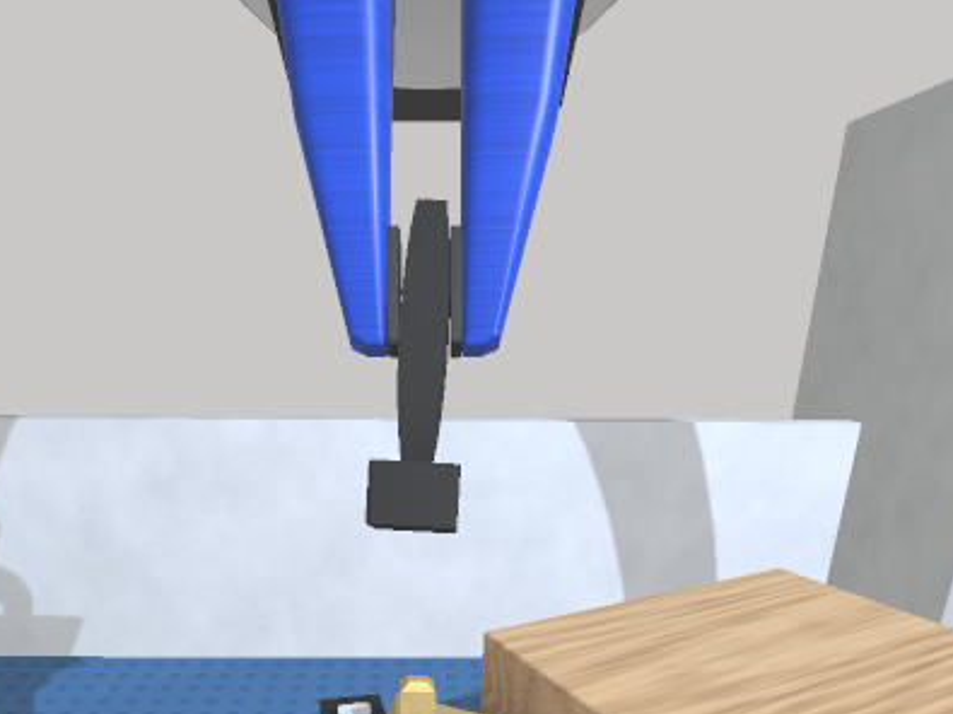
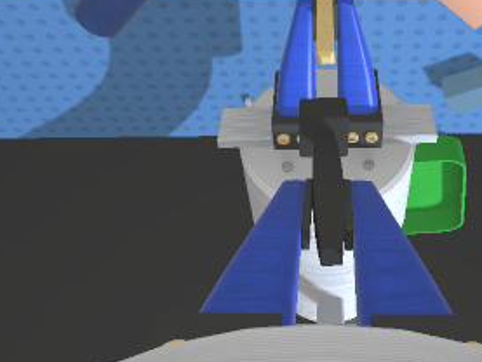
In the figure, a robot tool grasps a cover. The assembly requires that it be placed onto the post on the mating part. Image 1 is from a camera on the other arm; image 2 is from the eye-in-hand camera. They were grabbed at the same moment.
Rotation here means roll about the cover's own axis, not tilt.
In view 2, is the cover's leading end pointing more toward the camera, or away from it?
Away

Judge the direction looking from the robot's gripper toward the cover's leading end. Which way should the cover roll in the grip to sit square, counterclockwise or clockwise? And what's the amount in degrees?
1° counterclockwise

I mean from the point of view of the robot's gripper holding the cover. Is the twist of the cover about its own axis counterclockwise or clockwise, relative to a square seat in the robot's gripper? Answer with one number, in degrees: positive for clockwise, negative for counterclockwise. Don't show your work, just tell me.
1
